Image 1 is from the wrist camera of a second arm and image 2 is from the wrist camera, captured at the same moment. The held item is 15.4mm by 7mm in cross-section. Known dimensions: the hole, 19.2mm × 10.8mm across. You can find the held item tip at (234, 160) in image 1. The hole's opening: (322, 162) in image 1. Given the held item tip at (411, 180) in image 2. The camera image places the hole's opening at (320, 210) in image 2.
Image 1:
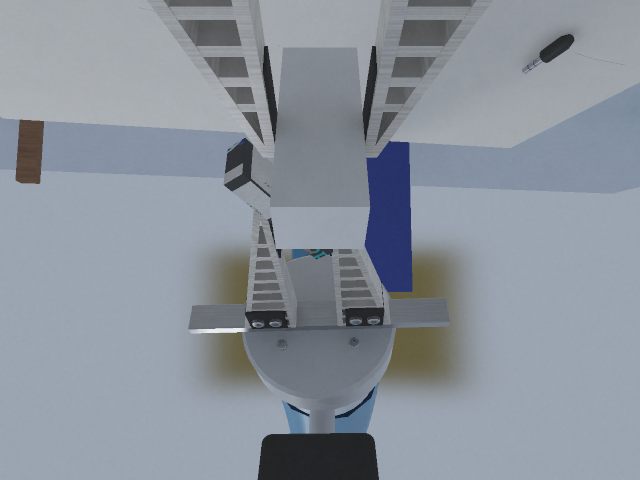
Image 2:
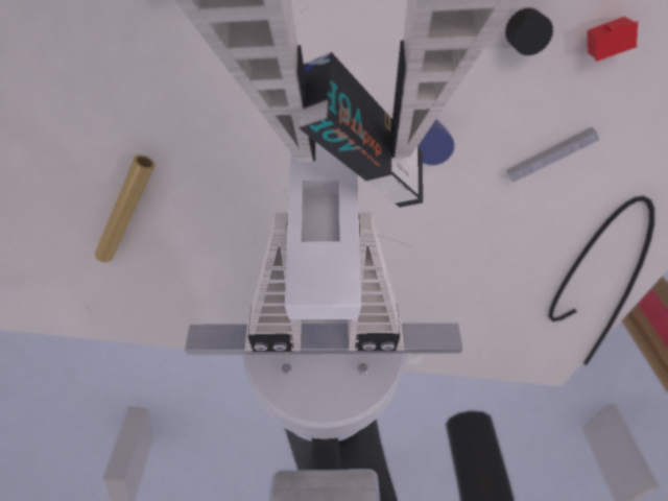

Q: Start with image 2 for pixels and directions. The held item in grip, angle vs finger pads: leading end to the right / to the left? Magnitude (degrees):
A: Right, 30°

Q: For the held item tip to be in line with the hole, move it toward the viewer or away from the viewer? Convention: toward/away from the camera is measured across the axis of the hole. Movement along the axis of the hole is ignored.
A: Toward

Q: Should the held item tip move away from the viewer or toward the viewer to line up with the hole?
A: Toward

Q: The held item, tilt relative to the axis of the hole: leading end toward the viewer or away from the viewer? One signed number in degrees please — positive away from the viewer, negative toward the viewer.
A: 9

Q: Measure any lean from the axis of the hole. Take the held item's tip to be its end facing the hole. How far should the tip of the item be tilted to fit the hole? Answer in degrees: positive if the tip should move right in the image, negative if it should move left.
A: -33°

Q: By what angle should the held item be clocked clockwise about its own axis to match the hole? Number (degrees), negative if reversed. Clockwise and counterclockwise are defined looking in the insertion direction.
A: -4

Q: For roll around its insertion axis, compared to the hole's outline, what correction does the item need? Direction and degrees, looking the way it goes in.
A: Counterclockwise 4°

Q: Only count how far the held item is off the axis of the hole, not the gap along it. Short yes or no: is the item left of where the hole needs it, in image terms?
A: No

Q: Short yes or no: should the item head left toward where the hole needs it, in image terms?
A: Yes
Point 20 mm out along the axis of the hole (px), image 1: (322, 209)
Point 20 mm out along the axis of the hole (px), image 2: (319, 174)
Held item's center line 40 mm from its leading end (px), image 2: (331, 105)
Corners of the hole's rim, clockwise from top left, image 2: (302, 180), (339, 180), (340, 241), (301, 241)
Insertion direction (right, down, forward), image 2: [-0.02, 0.35, 0.94]
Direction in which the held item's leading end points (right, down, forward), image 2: [0.55, 0.27, 0.79]
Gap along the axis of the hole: 6 mm
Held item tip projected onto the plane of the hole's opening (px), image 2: (407, 189)
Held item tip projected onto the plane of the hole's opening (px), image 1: (230, 145)

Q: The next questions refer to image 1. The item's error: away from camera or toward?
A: Away from the camera.

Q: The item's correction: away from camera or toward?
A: Toward the camera.

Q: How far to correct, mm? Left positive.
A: -24 mm

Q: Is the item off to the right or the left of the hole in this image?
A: The left
